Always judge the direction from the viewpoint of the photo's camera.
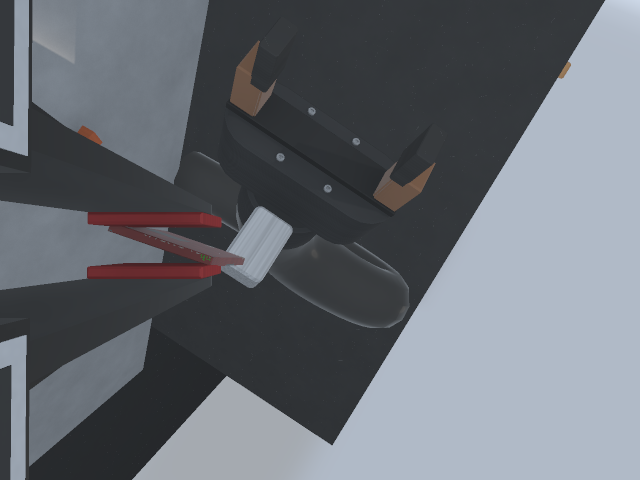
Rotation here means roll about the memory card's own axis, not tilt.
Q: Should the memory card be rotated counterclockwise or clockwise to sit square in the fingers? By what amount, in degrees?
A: 19° counterclockwise
